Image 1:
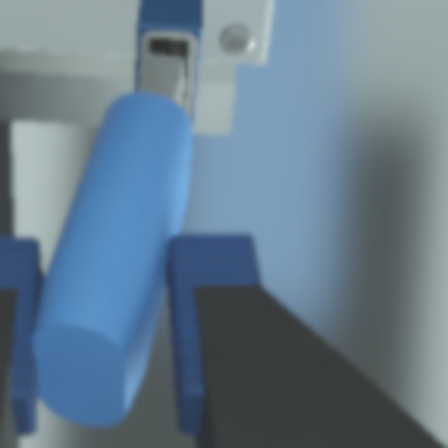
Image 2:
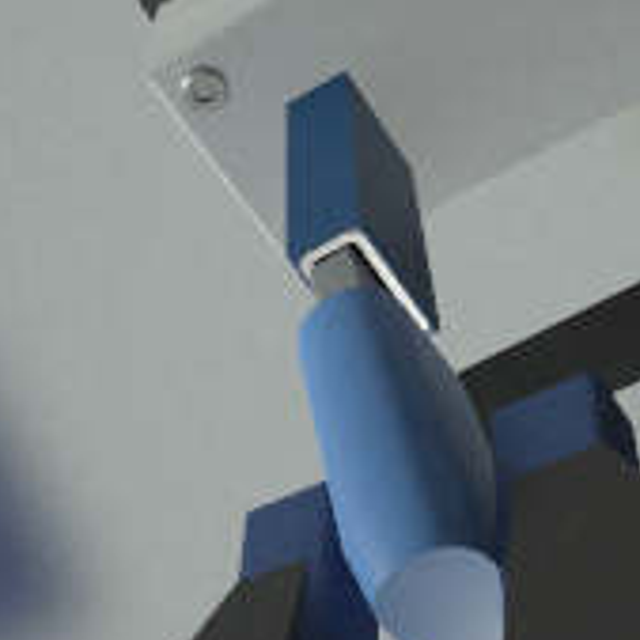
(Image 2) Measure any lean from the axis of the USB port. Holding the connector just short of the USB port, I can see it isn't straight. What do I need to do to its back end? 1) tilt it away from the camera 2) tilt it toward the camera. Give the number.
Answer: 1

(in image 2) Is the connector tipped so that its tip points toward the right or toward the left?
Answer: Its tip points toward the left.

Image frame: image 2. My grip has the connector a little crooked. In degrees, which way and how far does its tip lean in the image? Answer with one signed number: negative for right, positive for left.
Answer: 6°

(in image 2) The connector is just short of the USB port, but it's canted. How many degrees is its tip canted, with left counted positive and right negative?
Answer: +6°

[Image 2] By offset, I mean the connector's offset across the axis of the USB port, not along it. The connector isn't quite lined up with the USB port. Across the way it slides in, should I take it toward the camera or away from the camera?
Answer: away

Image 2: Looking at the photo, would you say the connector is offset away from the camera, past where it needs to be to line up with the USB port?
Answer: No

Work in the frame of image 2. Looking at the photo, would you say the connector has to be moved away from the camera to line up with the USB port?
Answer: Yes
